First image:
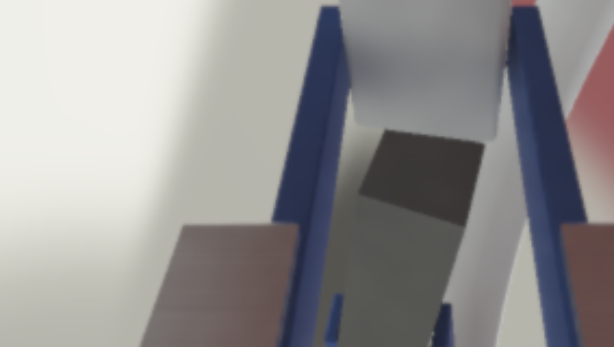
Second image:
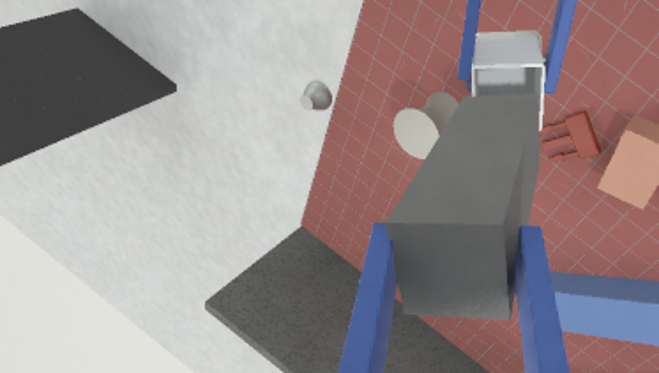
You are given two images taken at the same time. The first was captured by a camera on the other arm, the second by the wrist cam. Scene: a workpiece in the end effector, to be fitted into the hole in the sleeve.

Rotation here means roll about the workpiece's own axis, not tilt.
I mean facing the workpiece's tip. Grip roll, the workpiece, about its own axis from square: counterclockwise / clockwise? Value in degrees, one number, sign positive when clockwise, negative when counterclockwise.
7

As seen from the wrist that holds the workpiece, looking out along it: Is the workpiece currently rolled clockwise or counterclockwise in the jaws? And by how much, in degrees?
counterclockwise, 7 deg

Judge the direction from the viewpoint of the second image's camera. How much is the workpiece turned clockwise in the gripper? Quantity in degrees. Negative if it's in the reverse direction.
-7

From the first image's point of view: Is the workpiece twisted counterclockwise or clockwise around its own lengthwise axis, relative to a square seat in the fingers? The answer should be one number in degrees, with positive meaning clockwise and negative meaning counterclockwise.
7
